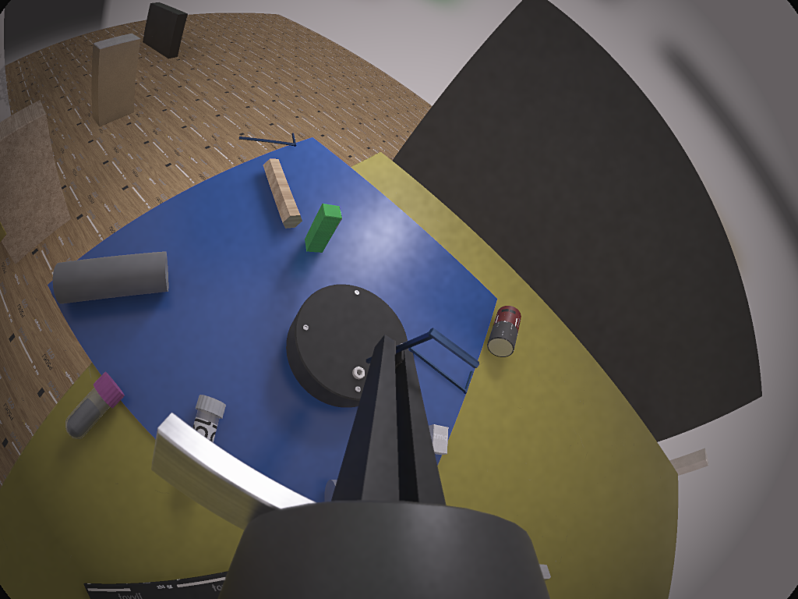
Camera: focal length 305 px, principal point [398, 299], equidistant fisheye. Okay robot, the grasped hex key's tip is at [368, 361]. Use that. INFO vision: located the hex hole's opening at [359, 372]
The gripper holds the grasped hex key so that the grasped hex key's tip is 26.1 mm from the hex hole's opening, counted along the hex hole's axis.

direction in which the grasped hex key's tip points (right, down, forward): [-0.46, 0.33, 0.83]
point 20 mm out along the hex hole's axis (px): [371, 363]
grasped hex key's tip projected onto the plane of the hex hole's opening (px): [352, 372]
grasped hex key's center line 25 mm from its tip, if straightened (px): [387, 347]
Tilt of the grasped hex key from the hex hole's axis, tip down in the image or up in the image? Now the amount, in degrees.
11° up
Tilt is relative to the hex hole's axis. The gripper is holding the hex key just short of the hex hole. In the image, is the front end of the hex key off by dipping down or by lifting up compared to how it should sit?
up
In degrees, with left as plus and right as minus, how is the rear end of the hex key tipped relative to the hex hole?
+3°
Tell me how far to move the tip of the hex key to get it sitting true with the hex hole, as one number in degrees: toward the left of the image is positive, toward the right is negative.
3°
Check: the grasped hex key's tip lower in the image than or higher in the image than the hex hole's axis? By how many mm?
1.2 mm lower
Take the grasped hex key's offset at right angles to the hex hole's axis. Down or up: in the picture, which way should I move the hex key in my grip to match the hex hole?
up
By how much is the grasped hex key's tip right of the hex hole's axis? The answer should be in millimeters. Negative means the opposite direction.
-5.6
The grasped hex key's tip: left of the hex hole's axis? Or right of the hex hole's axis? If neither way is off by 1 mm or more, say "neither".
left
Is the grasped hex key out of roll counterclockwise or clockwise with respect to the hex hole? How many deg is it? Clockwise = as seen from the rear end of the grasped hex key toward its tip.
Can't tell exactly from this view: somewhere between 19° clockwise and 28° counterclockwise. A closer look or another angle would help.
